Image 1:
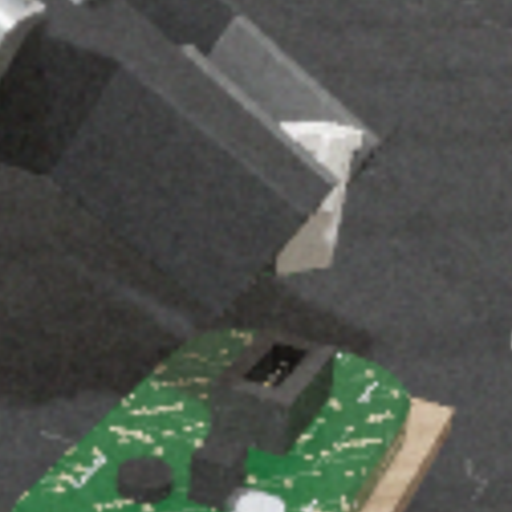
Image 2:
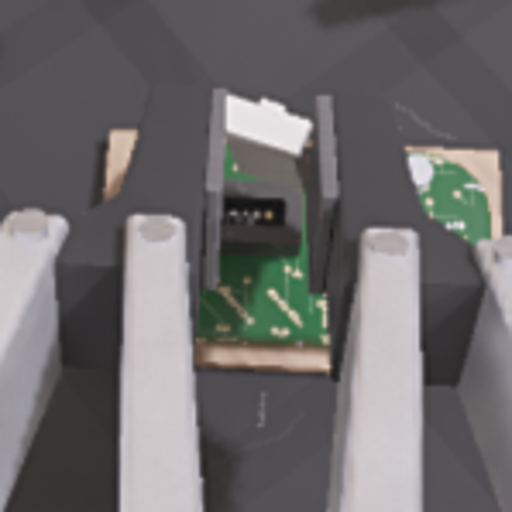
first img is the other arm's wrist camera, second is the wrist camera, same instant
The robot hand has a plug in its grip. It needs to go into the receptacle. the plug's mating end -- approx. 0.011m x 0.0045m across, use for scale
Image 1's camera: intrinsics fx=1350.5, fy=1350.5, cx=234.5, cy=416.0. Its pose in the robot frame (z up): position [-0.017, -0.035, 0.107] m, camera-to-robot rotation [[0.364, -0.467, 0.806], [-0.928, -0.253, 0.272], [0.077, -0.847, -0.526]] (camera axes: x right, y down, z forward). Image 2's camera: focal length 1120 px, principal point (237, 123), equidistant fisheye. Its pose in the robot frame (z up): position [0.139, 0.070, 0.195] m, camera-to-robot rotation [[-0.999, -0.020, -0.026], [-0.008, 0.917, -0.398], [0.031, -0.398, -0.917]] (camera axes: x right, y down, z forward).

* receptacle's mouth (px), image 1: (276, 364)
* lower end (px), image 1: (290, 267)
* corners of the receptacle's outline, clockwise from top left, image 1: (275, 341), (309, 351), (277, 389), (241, 378)
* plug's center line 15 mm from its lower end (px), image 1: (311, 147)
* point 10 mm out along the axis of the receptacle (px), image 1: (283, 297)
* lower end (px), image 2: (275, 170)
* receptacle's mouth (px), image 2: (251, 211)
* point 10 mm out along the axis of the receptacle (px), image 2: (254, 190)
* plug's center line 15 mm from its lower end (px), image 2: (264, 131)
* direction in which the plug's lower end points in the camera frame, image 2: [0.14, 0.41, 0.90]
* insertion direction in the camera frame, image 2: [-0.03, 0.40, 0.92]
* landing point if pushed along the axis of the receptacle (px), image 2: (269, 204)
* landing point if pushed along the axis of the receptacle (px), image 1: (278, 377)

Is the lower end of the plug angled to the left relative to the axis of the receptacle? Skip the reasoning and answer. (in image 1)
yes

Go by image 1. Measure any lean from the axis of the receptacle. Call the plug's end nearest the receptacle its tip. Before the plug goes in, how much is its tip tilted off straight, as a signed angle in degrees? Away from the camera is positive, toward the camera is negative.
-9.1°

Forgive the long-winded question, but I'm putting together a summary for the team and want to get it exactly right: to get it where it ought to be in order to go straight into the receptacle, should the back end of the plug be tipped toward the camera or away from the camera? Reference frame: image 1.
Toward

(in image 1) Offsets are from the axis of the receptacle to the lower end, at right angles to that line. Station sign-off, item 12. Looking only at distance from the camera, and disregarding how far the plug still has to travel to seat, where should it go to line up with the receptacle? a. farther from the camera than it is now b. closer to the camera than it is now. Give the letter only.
a

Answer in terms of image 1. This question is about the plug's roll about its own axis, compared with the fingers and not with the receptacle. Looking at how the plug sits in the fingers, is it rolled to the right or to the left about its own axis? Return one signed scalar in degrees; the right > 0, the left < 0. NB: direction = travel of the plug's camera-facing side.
-20.3

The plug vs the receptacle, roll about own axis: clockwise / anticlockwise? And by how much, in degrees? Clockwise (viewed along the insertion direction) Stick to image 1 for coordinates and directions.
clockwise, 20.3 degrees

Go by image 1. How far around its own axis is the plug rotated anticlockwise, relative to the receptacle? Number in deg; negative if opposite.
-20.3
